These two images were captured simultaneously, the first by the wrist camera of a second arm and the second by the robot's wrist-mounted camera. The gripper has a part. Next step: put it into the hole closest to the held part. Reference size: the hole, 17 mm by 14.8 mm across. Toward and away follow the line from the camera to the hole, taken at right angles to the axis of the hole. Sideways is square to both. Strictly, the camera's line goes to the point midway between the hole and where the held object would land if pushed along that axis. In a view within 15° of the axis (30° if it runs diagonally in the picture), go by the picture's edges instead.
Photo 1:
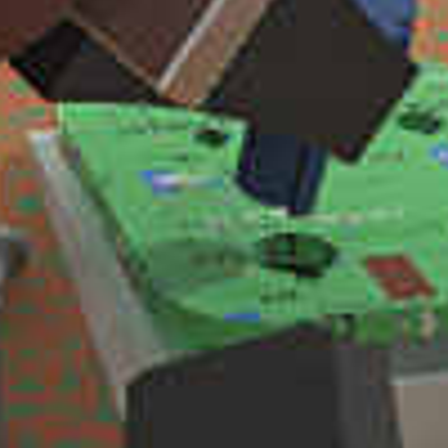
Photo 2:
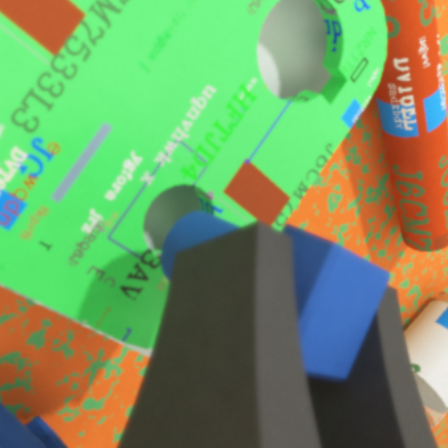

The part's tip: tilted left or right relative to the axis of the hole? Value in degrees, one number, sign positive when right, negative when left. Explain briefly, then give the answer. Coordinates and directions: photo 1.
Tip at (276, 184)
10 mm back along its center line: (290, 131)
If it were straight, that would be at (279, 126)
The difference has a component of 11.4 px right
At about 6.42 px/mm, that's 11.4 / 6.42 = 1.8 mm
Its back end leans asin(1.8 / 10) = 10° that way, so its tip points left
Answer: -10

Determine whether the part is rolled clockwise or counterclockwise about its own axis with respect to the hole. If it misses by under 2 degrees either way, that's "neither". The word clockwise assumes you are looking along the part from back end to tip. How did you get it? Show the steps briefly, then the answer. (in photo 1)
Across its tip, its midline runs from (238, 187) to (313, 181)
Matched to the hole, that would run from (235, 183) to (316, 185)
So it's rolled about 10° counterclockwise
Answer: Counterclockwise

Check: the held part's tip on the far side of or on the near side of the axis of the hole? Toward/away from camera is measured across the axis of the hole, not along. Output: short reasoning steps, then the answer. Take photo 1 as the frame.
Photo 1: tip at (276, 184), hole at (293, 252)
Photo 2: tip at (192, 249), hole at (180, 223)
Let g be the gap along the axis, d the offset away from photo 1's camera, and s the offset to the right in photo 1
s ≈ -3.4 mm
In photo 1 it looks 10.6 mm out along the axis: 0.9 g + 0.44 d = 10.6
In photo 2 it looks 4.1 mm out along the axis: 0.56 g - 0.77 d + 0.3 s = 4.1
Solving: g = 11.1 mm, d = 1.4 mm
Answer: Far side

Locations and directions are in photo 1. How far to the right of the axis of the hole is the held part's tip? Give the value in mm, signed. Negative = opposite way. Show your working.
Tip at (276, 184), hole at (293, 252)
Gap along the axis ≈ 11.2 mm
Pushed straight in, it lands at (272, 247)
Its miss has a component of 21.4 px left
Scale that way ≈ 6.2 px/mm
Offset = 21.4 / 6.2 = 3.5 mm
Answer: -3.5

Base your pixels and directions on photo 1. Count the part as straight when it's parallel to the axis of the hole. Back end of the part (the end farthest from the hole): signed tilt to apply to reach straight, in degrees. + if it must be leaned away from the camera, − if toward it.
8°

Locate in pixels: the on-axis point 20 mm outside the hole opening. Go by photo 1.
(301, 137)

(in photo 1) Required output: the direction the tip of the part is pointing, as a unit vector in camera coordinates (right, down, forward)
[-0.18, 0.78, 0.60]

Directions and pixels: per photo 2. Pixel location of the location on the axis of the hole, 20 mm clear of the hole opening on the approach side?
(237, 260)

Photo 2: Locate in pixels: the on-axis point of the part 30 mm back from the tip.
(327, 312)

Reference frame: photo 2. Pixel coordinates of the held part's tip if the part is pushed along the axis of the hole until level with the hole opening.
(162, 228)
